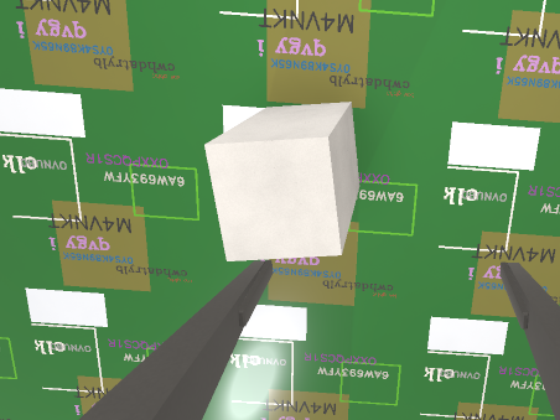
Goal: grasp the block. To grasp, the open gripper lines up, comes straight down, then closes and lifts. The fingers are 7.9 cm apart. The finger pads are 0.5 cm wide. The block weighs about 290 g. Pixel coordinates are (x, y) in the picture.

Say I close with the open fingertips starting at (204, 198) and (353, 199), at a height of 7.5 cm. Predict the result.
It's held firmly, and lifts cleanly.
